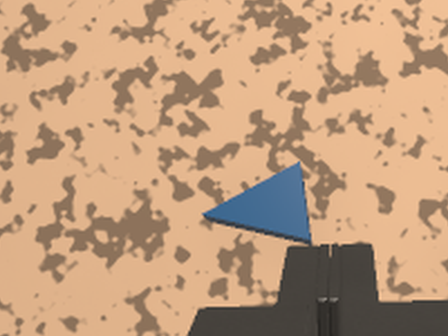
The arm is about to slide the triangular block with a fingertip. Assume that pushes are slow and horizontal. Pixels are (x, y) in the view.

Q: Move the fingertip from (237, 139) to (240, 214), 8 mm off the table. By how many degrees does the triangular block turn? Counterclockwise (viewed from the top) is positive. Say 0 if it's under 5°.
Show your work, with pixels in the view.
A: In the view, it goes mostly down.
The center of mass is at (272, 208).
The push's line passes left of the center of mass.
Pushing down, left of the center of mass, turns it counterclockwise.
Answer: 49
